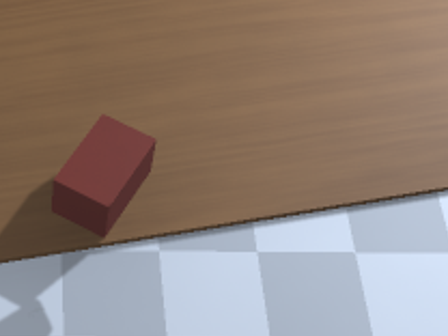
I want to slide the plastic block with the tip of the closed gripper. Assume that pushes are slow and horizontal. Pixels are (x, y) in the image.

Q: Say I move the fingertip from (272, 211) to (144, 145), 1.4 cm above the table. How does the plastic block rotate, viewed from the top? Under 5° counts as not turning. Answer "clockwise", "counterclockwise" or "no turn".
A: counterclockwise
